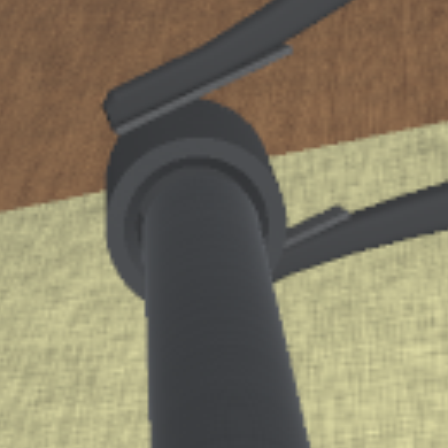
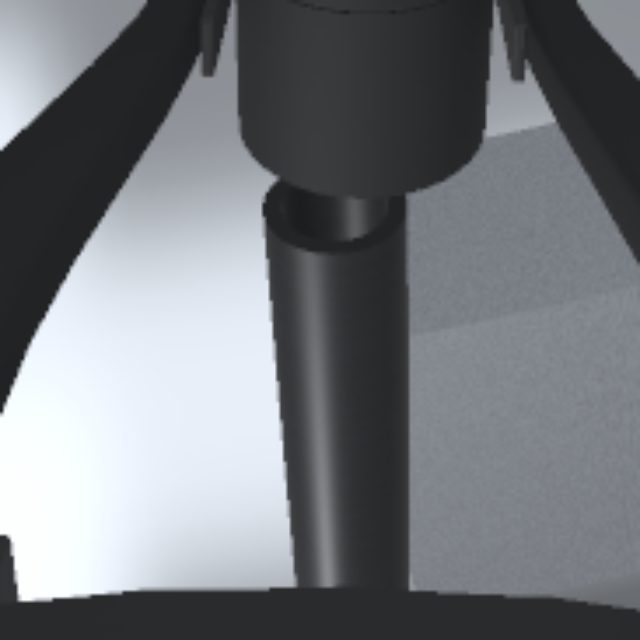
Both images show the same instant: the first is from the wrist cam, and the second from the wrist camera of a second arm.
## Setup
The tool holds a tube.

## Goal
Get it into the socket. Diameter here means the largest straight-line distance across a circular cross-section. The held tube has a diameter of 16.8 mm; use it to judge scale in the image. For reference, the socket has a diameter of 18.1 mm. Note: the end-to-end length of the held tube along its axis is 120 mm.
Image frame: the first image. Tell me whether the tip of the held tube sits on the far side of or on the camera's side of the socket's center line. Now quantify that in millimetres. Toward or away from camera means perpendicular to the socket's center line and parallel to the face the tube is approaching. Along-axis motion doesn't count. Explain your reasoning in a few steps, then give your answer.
The first image: tip at (201, 231), socket at (196, 229)
The second image: tip at (335, 205), socket at (362, 120)
Let g be the gap along the axis, d the offset away from the first image's camera, and s the offset to the right in the first image
s ≈ 0.6 mm
In the first image it looks 0.5 mm out along the axis: 0.3 g + 0.95 d = 0.5
In the second image it looks 10.1 mm out along the axis: 0.8 g - 0.12 d + 0.59 s = 10.1
Solving: g = 11.7 mm, d = -3.2 mm
=> 3.2 mm to the camera's side
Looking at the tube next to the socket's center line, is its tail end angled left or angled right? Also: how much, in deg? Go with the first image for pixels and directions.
1 deg left
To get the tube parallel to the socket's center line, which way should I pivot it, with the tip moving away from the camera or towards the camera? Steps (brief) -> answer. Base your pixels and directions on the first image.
If it were straight, the tube would be seen about 17° from end-on
It's seen about 20° from end-on
Its tail end leans 20 - 17 = 3° away from the camera, so its tip points towards the camera
=> away
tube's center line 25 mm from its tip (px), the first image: (209, 298)
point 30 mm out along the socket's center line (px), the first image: (207, 295)
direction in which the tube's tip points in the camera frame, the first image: [0.01, -0.53, 0.85]
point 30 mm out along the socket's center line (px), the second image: (358, 309)
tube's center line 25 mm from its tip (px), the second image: (341, 349)
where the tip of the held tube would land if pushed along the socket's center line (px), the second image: (335, 126)
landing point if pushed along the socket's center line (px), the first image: (196, 208)
